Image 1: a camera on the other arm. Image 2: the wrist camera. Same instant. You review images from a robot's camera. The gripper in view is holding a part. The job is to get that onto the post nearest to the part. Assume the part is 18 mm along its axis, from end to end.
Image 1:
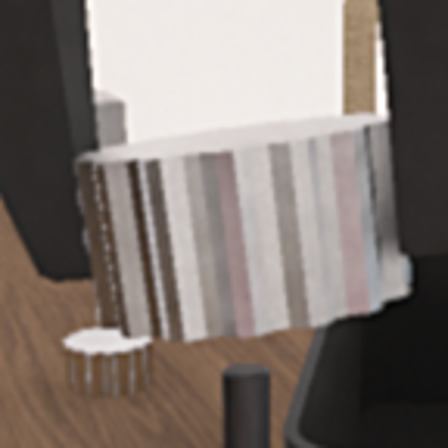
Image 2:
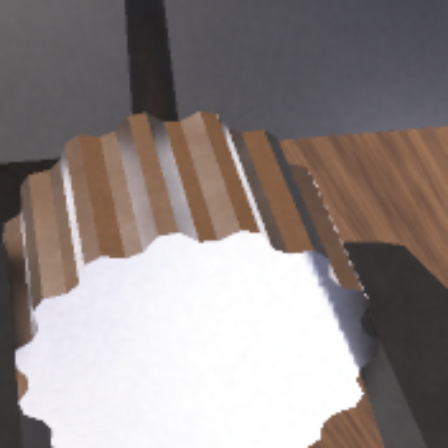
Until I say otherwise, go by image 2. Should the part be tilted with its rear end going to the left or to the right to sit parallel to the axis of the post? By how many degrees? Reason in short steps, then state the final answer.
Leading end at x=161, y=238
10 mm back along its center line: x=178, y=306
If it were straight, that would be at x=167, y=308
The difference has a component of 11.2 px to the right
At about 10.16 px/mm, that's 11.2 / 10.16 = 1.1 mm
Its rear end leans asin(1.1 / 10) = 6° that way, so its leading end points to the left
Answer: left, 6 deg
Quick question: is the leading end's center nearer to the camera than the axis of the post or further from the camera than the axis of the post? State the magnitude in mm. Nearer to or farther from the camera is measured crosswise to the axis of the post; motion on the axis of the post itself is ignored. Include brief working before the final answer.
Image 2: leading end at x=161, y=238, post at x=159, y=170
Image 1: leading end at x=253, y=301, post at x=245, y=368
Let g be the gap along the axis, d the offset away from image 2's camera, and s the offset to the right in image 2
s ≈ -0.5 mm
In image 2 it looks 7.3 mm out along the axis: 0.65 g + 0.76 d = 7.3
In image 1 it looks 7.4 mm out along the axis: 0.97 g + 0.25 d + 0.03 s = 7.4
Solving: g = 6.6 mm, d = 3.9 mm
Answer: further, 3.9 mm
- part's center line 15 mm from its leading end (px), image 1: x=236, y=163
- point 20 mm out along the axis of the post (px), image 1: x=243, y=181
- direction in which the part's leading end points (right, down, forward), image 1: [0.13, 0.95, 0.27]
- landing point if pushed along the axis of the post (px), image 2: x=157, y=197
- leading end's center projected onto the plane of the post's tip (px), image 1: x=254, y=360
